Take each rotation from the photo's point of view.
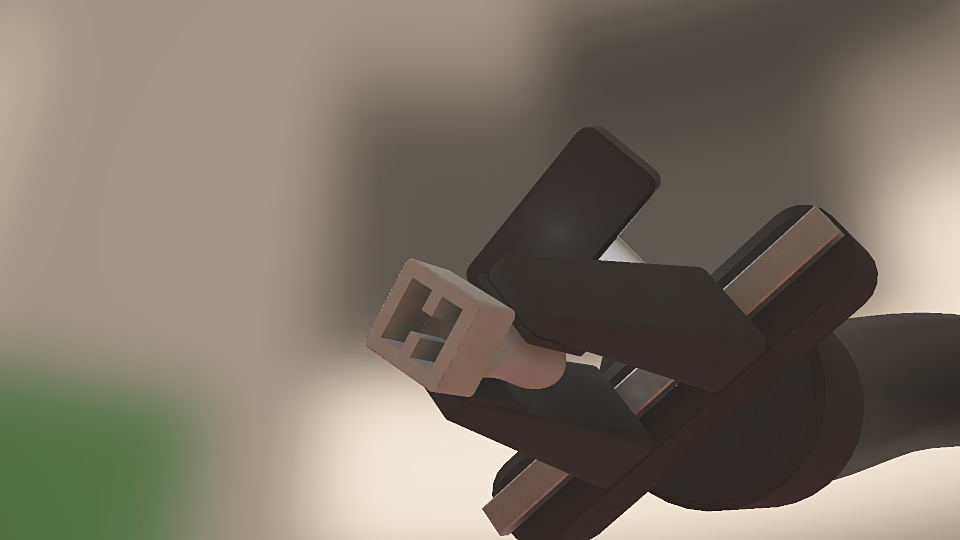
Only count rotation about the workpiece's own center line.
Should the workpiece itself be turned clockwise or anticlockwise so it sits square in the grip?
Clockwise
